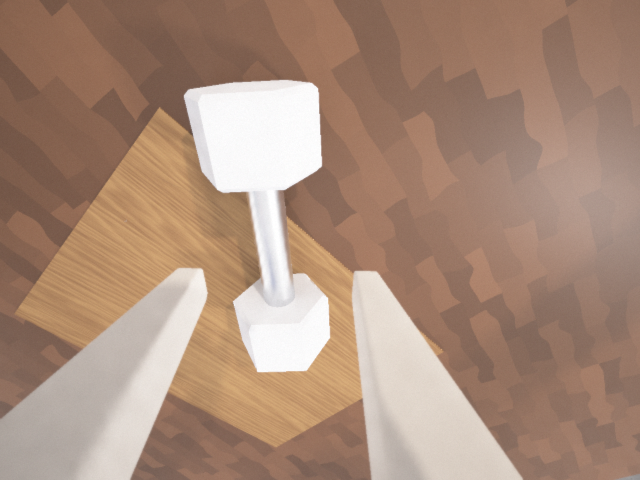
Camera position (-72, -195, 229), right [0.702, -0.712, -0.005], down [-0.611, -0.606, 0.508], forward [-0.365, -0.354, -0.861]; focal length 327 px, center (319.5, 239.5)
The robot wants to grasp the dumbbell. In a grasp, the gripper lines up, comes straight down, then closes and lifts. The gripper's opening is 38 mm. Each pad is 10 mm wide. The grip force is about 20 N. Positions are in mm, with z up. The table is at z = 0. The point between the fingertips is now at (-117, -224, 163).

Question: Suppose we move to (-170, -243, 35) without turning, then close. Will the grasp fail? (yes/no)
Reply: yes

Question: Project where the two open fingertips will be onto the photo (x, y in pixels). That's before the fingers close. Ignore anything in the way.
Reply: (242, 225) and (298, 226)

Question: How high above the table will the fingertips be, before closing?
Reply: 35 mm

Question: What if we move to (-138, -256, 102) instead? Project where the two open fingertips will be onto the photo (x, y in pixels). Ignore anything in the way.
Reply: (275, 265) and (355, 266)

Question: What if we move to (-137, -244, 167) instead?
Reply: (219, 367) and (351, 369)
